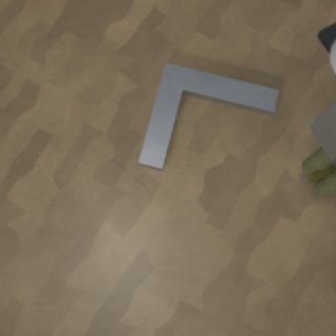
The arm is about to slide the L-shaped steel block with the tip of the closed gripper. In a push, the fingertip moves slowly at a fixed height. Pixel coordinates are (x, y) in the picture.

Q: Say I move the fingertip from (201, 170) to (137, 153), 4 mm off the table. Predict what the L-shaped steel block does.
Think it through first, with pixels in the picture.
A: In the picture, it goes mostly left.
The center of mass is at (195, 105).
The push's line passes below the center of mass.
Pushing left, below the center of mass, turns it clockwise.
Answer: It slides, and turns clockwise by about 25° (seen from above).
